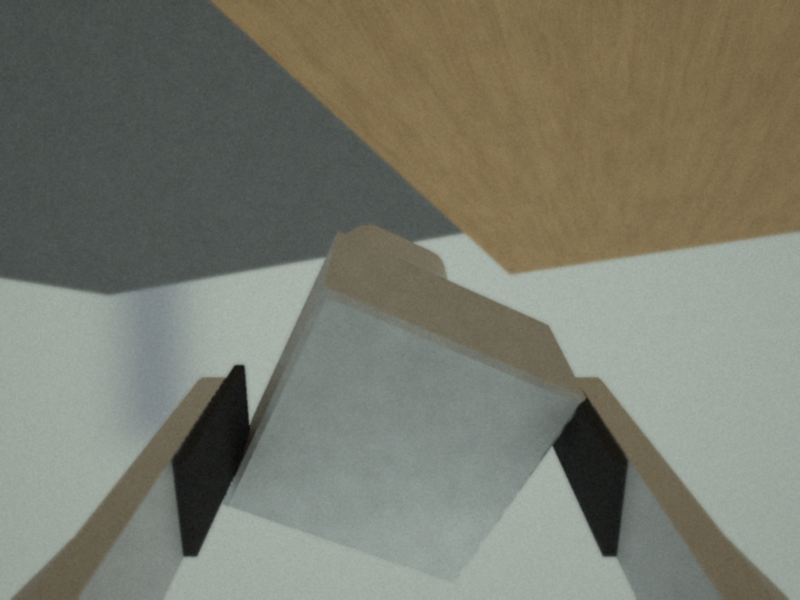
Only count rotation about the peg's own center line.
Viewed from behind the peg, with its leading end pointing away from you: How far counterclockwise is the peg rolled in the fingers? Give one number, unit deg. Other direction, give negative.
-26
